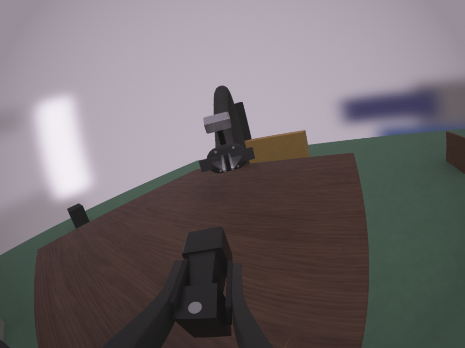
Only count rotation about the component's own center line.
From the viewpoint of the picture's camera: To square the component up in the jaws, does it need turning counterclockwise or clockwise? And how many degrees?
13 deg clockwise

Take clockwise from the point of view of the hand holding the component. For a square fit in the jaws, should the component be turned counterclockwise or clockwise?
Clockwise

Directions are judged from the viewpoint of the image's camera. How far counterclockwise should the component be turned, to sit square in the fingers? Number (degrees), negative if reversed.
-13
